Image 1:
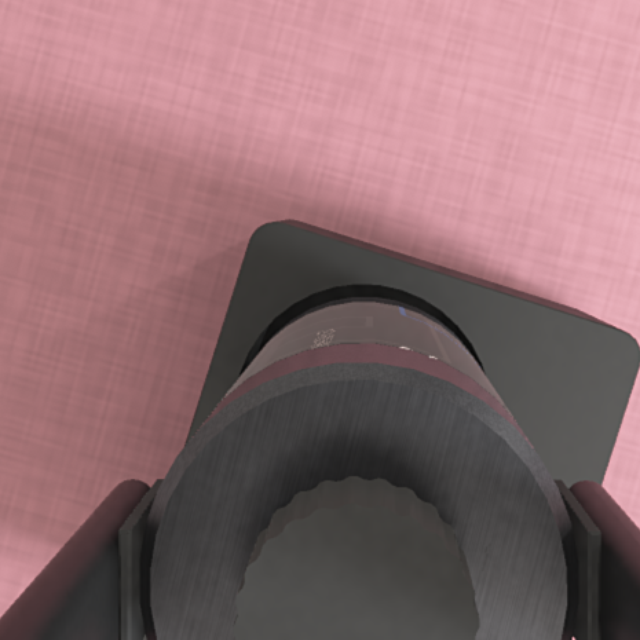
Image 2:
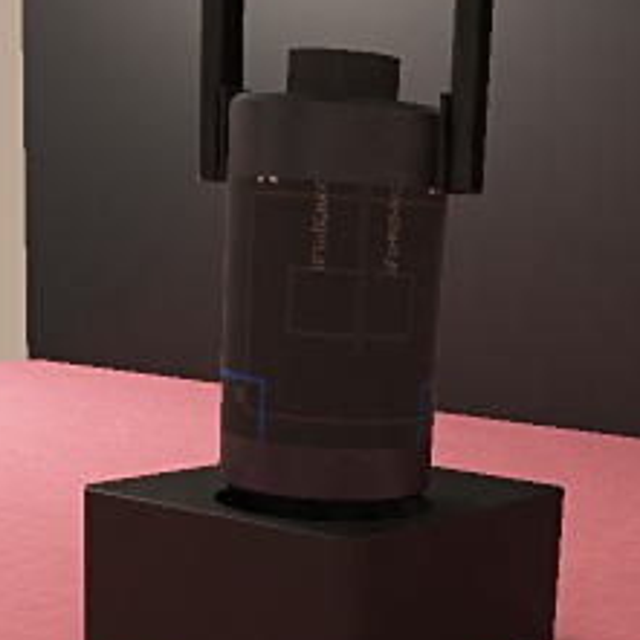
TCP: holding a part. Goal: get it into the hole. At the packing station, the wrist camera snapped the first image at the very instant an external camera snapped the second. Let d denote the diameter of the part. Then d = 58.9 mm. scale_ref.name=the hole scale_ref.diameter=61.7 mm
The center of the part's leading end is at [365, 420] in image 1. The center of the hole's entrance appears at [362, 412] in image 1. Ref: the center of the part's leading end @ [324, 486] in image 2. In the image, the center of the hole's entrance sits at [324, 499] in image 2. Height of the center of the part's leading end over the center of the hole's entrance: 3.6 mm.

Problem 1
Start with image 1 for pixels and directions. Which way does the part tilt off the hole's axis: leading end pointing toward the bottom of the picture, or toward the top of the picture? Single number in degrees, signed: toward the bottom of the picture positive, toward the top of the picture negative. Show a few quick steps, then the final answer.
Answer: Leading end at [365, 420]
50 mm back along its center line: [362, 478]
If it were straight, that would be at [366, 479]
The difference has a component of 0.5 px toward the top of the picture
At about 5.39 px/mm, that's 0.5 / 5.39 = 0.1 mm
Its rear end leans asin(0.1 / 50) = 0° that way
=> 0
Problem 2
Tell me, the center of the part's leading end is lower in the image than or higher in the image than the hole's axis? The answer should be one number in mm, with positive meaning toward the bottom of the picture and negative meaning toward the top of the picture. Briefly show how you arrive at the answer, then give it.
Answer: Leading end at [365, 420], hole at [362, 412]
Gap along the axis ≈ 3.6 mm
Pushed straight in, it lands at [364, 417]
Its miss has a component of 4.9 px toward the bottom of the picture
Scale that way ≈ 4.17 px/mm
Offset = 4.9 / 4.17 = 1.2 mm
=> 1.2
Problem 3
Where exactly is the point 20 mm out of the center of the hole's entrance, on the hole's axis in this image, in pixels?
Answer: [362, 431]
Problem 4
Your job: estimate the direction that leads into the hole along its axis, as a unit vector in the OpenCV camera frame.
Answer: [0.01, -0.01, 1.00]
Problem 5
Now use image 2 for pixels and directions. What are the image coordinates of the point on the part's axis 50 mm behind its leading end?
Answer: [333, 305]
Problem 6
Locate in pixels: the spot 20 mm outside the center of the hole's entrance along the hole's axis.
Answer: [327, 428]
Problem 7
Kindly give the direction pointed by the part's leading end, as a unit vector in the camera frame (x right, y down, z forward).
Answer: [-0.07, 0.97, 0.24]
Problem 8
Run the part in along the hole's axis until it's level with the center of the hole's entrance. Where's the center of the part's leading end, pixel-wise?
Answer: [324, 498]
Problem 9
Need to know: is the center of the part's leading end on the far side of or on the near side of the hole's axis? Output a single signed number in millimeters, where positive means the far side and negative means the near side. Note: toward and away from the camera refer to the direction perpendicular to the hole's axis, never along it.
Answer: 1.3
